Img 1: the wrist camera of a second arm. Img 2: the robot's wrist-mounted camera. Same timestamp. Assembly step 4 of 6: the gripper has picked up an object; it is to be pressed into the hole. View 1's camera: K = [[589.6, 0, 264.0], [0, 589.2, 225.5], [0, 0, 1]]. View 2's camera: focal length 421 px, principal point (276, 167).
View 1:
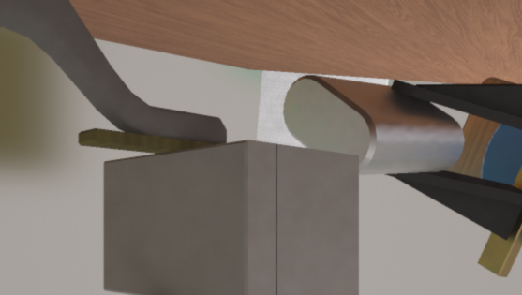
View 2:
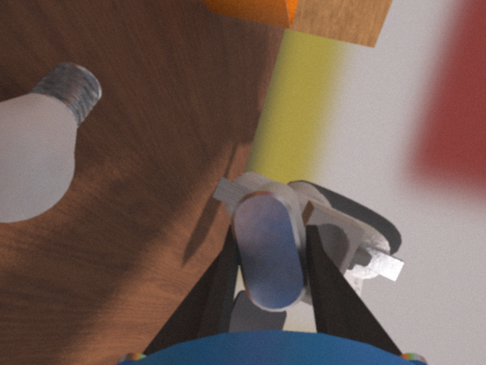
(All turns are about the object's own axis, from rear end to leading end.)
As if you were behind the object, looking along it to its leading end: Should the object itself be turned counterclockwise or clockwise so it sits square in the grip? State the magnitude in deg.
13 degrees clockwise
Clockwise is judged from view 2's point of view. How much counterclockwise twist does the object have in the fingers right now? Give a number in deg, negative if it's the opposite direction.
+13
